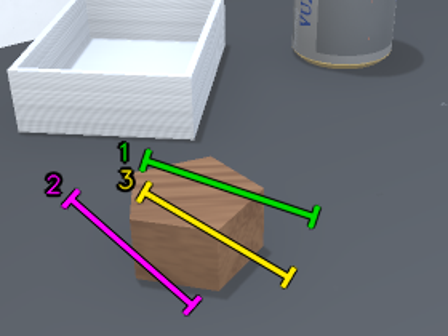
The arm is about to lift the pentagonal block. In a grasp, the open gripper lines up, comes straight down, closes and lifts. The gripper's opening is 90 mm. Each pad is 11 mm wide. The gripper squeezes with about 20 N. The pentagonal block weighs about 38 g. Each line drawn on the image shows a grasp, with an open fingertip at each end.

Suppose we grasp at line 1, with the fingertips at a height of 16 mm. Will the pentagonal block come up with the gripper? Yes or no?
No
